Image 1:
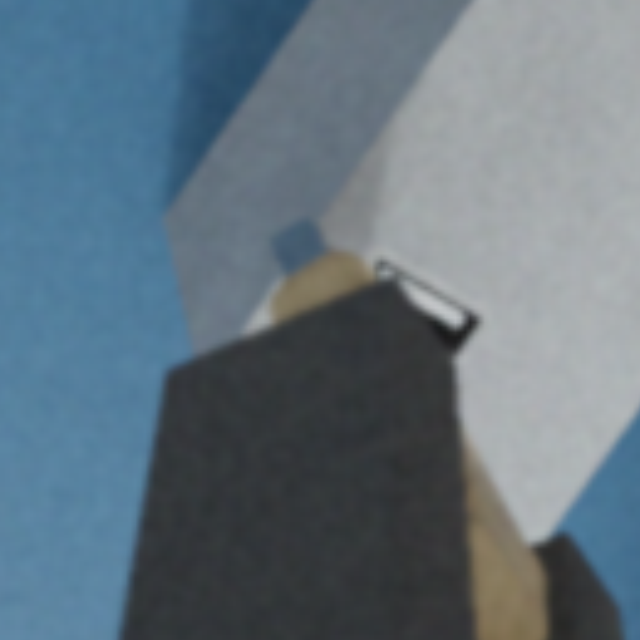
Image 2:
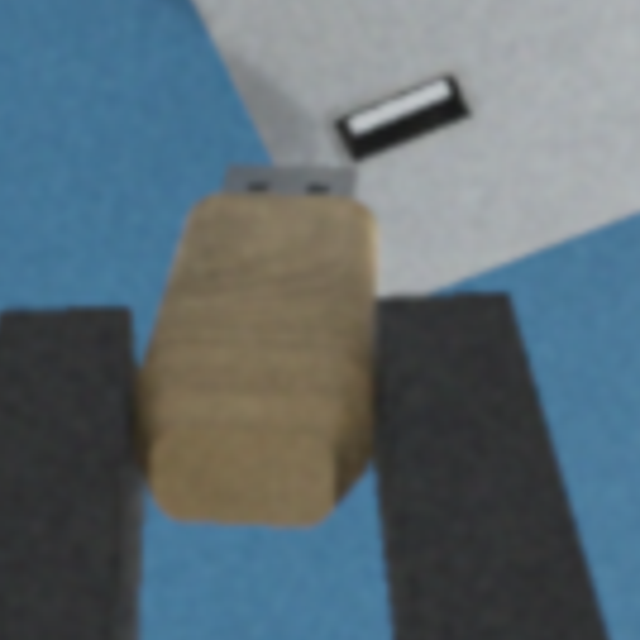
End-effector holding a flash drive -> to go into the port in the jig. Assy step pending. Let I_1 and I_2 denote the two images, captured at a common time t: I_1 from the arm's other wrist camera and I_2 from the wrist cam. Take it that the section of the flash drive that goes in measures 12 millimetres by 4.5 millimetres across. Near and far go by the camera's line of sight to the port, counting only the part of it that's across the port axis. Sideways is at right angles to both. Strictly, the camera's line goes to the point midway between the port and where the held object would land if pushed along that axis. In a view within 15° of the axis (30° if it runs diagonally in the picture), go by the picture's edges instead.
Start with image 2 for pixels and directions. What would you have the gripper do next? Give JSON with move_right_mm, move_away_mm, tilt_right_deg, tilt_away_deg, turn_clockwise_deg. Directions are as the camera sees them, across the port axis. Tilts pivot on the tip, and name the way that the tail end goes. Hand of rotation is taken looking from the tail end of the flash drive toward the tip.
{"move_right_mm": 9.0, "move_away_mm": -7.0, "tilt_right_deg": -2, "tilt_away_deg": 1, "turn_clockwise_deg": -25}

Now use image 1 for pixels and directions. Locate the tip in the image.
(322, 276)

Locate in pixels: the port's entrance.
(417, 309)

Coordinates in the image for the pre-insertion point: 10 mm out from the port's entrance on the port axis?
(443, 358)

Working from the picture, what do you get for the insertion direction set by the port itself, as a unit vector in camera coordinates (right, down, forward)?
[-0.21, -0.21, 0.95]

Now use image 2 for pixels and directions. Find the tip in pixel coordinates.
(292, 187)

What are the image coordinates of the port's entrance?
(402, 118)

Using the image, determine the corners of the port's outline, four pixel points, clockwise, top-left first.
(331, 120), (452, 71), (473, 116), (353, 165)

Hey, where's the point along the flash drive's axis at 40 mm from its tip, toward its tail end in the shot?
(253, 417)

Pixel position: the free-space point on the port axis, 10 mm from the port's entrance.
(398, 160)

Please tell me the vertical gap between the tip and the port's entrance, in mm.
3.9 mm

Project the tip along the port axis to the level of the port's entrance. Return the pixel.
(296, 170)

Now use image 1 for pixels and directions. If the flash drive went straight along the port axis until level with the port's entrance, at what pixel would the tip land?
(314, 258)

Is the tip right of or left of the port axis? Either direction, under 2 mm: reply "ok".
Left

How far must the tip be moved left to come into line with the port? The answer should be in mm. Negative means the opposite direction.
-6.6
